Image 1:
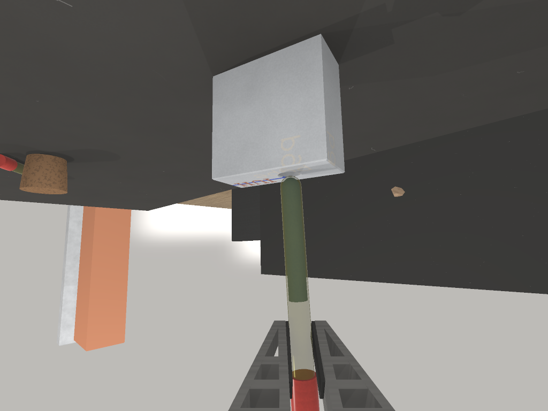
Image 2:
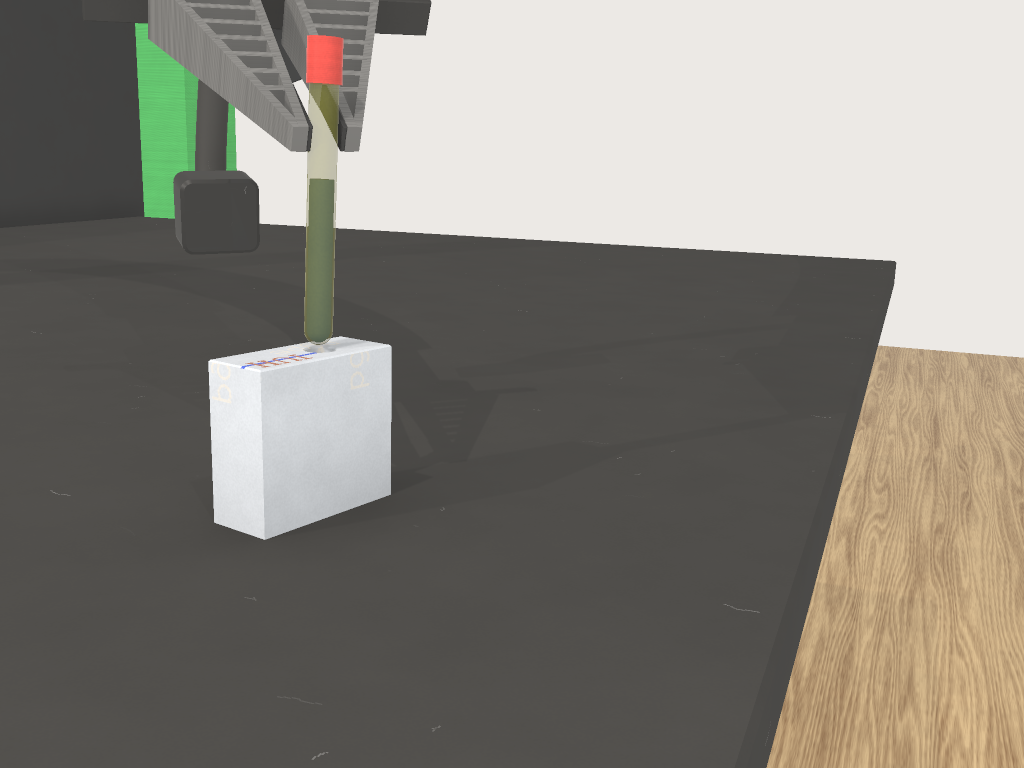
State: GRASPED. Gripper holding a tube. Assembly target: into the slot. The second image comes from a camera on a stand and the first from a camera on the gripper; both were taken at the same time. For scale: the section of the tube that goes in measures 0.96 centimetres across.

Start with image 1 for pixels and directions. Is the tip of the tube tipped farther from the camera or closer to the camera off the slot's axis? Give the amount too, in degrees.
Closer, 1°

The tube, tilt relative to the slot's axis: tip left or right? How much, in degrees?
Left, 2°

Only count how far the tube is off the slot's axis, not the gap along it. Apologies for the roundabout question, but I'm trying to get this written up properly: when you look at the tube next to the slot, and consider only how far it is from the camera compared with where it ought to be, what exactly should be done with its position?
Move it farther from the camera

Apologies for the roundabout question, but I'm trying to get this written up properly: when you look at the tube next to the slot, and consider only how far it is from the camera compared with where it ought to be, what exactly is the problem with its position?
It's too close to the camera
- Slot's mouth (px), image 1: (289, 175)
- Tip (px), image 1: (290, 176)
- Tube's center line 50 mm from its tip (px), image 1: (297, 288)
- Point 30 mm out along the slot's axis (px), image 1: (291, 239)
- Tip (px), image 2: (318, 344)
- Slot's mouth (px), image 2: (320, 349)
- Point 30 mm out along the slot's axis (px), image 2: (319, 260)
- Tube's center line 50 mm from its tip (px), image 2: (321, 194)
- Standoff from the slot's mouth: 1.2 mm
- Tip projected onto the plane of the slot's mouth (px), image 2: (318, 348)
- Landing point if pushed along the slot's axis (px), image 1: (290, 173)

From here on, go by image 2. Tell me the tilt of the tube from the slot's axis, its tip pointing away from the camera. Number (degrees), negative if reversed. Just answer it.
0
